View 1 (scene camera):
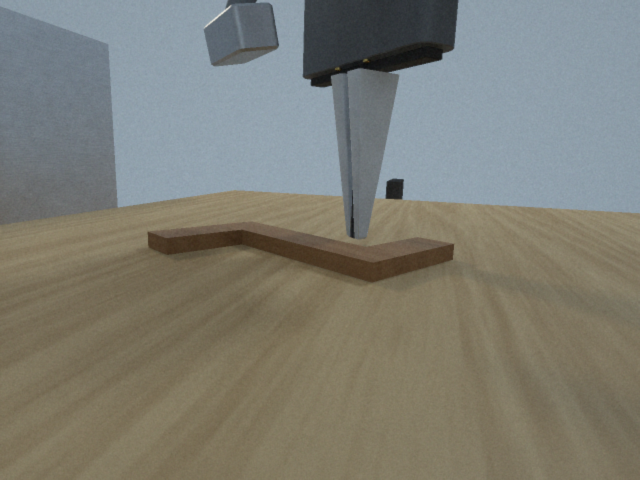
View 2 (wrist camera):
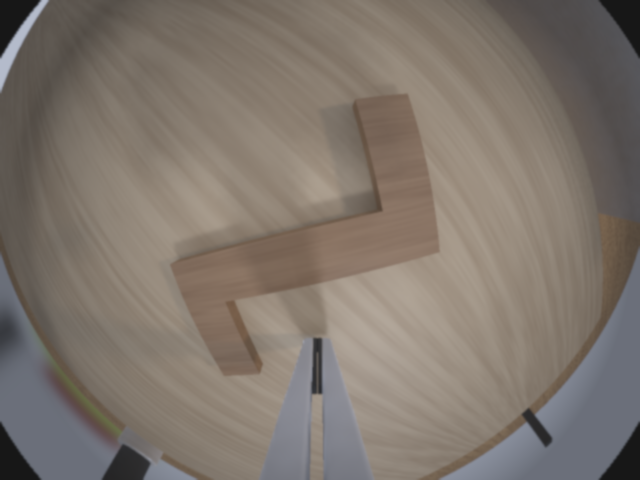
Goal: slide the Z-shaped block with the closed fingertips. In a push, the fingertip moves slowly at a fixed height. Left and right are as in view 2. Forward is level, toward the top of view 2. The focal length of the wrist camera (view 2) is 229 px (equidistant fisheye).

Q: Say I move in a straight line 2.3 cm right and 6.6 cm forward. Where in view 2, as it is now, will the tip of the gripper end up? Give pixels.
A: (363, 233)

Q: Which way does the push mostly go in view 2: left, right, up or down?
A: up

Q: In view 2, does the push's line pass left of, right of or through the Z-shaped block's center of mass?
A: Right of it

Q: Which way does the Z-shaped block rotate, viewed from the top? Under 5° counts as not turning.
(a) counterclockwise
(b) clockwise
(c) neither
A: a
